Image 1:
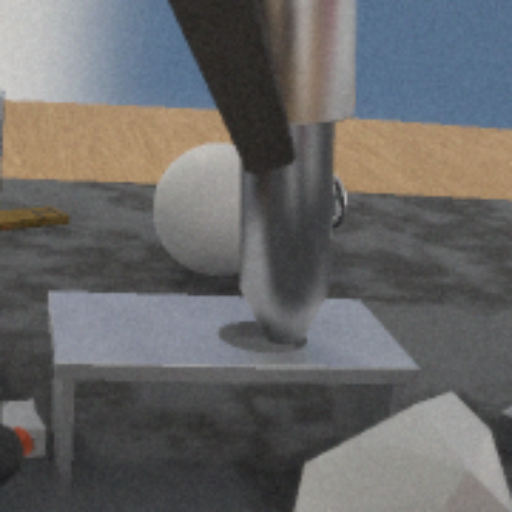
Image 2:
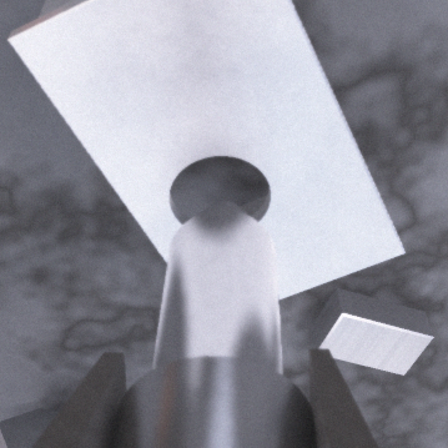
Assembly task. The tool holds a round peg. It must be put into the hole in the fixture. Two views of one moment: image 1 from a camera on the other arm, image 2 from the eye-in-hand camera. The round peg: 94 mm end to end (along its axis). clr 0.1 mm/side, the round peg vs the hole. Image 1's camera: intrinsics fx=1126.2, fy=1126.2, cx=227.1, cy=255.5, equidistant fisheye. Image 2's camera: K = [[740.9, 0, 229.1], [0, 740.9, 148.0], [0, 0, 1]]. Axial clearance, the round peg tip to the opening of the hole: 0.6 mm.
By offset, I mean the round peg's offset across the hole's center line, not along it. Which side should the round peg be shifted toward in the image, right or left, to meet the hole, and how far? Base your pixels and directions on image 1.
Left, 5 mm
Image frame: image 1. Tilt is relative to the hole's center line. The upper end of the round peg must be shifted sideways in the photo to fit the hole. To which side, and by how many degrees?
Right, 5°
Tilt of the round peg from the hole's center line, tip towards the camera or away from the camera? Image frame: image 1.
away
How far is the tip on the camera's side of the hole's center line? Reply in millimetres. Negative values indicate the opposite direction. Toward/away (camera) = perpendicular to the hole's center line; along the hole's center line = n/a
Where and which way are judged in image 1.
0
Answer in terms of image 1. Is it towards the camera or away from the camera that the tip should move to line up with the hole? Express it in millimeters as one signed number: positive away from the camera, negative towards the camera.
0
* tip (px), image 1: [284, 337]
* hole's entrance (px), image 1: [262, 336]
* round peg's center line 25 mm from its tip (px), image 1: [286, 242]
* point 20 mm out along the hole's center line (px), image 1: [270, 260]
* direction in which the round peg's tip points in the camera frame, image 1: [0.00, 0.95, 0.32]
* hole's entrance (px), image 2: [220, 198]
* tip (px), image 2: [223, 218]
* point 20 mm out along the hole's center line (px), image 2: [223, 259]
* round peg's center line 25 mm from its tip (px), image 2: [220, 291]
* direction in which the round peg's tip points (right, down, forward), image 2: [0.02, -0.49, 0.87]
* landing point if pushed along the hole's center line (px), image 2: [223, 216]
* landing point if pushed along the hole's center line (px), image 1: [283, 339]
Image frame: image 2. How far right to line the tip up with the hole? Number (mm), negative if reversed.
-1
